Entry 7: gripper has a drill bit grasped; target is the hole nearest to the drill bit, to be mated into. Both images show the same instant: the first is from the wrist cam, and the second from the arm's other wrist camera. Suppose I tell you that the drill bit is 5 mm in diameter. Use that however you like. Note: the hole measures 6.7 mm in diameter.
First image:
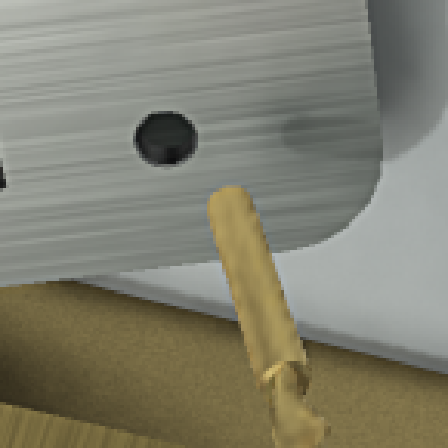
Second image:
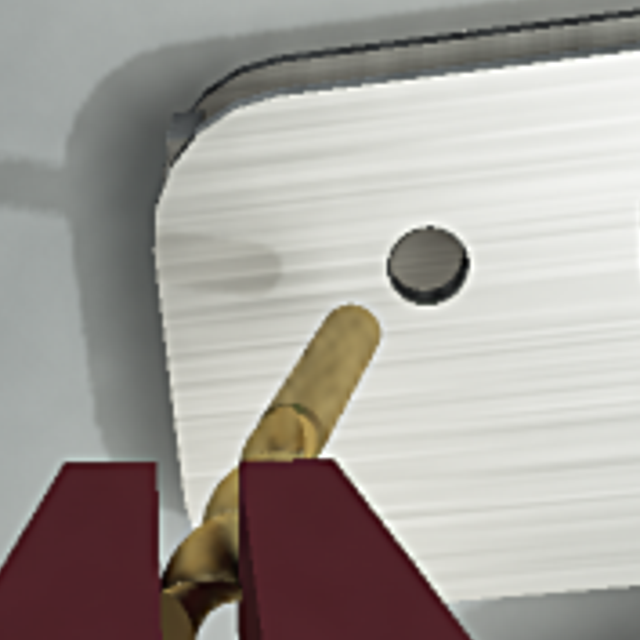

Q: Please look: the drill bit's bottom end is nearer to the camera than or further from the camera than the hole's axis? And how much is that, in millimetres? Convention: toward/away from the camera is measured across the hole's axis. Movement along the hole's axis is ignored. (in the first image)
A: 1.8 mm nearer
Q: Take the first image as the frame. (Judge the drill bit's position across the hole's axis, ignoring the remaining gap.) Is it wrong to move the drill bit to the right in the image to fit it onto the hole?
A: Yes
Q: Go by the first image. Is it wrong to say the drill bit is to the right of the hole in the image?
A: No
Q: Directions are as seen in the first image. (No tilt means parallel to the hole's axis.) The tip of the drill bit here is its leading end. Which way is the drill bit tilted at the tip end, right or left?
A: Left
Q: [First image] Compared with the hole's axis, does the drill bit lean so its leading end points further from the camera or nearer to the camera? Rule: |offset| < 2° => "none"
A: none
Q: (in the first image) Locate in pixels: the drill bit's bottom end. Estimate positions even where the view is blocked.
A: x=229, y=204
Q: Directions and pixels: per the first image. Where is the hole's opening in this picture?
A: x=165, y=139
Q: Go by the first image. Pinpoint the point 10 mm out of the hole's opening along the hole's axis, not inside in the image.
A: x=162, y=184
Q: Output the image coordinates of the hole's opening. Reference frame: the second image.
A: x=428, y=266
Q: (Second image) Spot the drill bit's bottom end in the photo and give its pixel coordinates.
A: x=351, y=332
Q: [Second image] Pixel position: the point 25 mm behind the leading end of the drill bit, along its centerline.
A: x=303, y=414
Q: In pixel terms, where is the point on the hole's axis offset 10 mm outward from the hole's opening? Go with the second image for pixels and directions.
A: x=435, y=295
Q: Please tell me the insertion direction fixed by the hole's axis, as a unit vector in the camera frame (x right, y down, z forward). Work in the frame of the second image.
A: [0.14, -0.35, 0.93]
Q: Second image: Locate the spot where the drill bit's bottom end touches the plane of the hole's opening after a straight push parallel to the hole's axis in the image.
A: x=346, y=280
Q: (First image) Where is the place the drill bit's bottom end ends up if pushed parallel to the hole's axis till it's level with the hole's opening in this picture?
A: x=229, y=128
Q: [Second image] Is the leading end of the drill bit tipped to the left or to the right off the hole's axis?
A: Right
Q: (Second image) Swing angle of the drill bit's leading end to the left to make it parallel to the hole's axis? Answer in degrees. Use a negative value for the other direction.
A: 9
